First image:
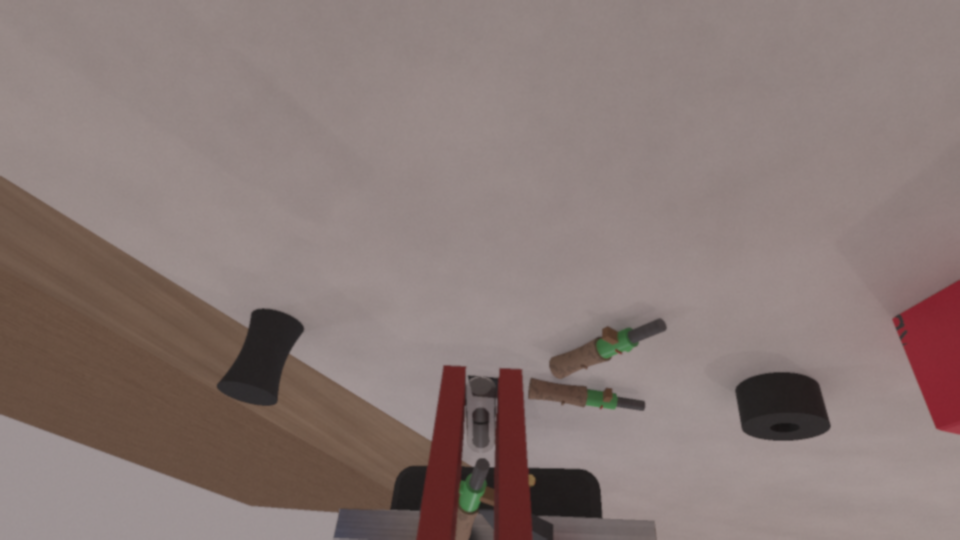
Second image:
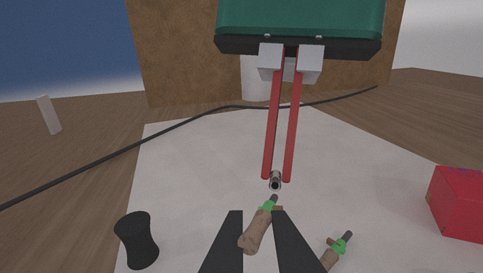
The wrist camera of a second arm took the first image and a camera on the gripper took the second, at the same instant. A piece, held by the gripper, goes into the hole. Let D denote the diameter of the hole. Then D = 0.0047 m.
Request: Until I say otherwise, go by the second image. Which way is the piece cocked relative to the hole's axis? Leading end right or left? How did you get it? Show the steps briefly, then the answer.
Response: Leading end at x=274, y=197
30 mm back along its center line: x=260, y=222
If it were straight, that would be at x=273, y=223
The difference has a component of 12.6 px left
At about 2.17 px/mm, that's 12.6 / 2.17 = 5.8 mm
Its rear end leans asin(5.8 / 30) = 11° that way, so its leading end points right
So: right
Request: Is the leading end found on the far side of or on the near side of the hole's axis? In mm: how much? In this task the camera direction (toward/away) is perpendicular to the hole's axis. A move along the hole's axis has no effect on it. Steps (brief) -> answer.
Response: The second image: leading end at x=274, y=197, hole at x=274, y=185
The first image: leading end at x=482, y=464, hole at x=481, y=440
Let g be the gap along the axis, d the offset away from the second image's camera, and s the offset to the right in the second image
s ≈ 0.3 mm
In the second image it looks 6.6 mm out along the axis: 0.35 g + 0.94 d = 6.6
In the first image it looks 6.9 mm out along the axis: 0.56 g - 0.83 d + 0.08 s = 6.9
Solving: g = 14.6 mm, d = 1.6 mm
So: far side, 1.6 mm
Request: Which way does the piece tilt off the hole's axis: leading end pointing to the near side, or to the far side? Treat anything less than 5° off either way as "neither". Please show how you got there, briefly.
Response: Leading end at x=274, y=197
30 mm back along its center line: x=260, y=222
If it were straight, that would be at x=273, y=223
The difference has a component of 1.5 px to the far side
At about 2.0 px/mm, that's 1.5 / 2.0 = 0.8 mm
Its rear end leans asin(0.8 / 30) = 2° that way, so its leading end points to the near side
So: neither
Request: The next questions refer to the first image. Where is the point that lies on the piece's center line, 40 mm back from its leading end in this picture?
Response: x=462, y=521
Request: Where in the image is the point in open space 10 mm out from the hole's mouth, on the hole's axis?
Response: x=481, y=460
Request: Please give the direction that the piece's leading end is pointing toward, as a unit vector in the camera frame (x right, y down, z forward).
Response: [0.18, -0.75, -0.63]
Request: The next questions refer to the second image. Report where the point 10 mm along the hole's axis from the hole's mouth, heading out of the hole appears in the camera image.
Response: x=274, y=191
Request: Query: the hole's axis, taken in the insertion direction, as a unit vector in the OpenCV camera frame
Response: [0.17, -0.14, 0.98]
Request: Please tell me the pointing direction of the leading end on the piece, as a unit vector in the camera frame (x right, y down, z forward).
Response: [0.36, -0.15, 0.92]
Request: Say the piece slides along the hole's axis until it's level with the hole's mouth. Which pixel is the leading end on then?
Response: x=275, y=188
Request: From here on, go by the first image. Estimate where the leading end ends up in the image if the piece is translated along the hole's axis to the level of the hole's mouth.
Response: x=482, y=435
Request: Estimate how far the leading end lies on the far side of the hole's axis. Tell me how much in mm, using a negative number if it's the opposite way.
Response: 1.5
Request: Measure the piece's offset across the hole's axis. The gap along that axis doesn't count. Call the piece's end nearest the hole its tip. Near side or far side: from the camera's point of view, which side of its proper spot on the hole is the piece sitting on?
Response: Far side
